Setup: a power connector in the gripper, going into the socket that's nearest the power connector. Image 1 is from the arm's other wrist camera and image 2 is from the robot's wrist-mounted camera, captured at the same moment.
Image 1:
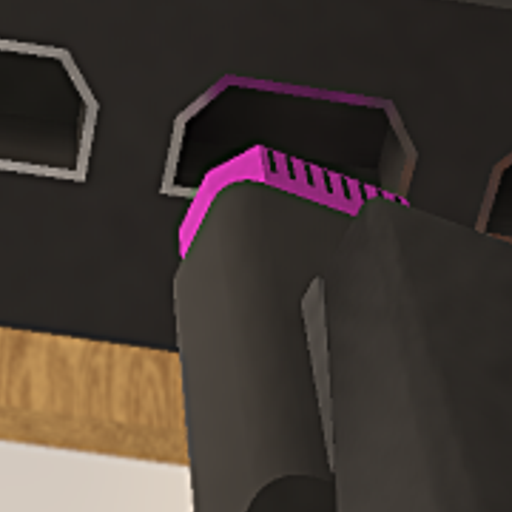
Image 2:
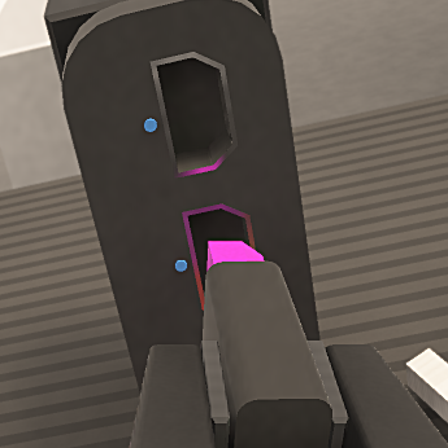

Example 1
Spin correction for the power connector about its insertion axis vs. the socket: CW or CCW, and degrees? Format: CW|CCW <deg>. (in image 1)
CCW 12.7
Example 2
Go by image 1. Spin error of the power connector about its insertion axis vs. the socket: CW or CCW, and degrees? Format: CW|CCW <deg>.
CW 12.7
